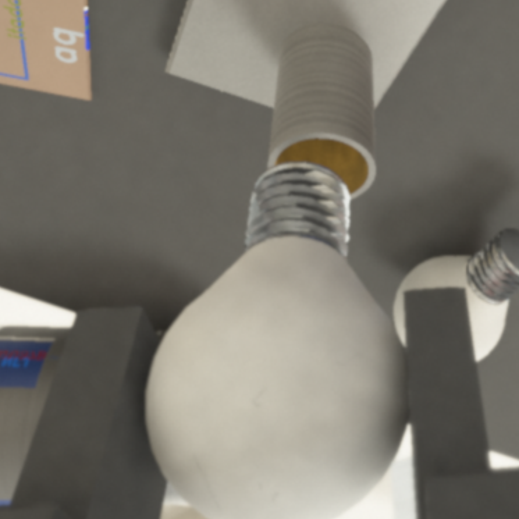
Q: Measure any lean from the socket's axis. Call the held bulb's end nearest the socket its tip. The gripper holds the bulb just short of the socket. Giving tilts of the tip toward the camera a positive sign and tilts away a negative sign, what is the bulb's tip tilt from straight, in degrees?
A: -3°
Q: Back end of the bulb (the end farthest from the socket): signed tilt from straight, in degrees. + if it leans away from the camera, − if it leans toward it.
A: -3°
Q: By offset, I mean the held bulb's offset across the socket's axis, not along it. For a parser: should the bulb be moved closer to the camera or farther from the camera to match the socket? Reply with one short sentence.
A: It should be moved farther from the camera.
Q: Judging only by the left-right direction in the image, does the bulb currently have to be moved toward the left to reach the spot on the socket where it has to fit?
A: No
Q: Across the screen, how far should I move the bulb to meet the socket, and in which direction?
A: 4 mm to the right
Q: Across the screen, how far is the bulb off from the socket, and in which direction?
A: 4 mm to the left
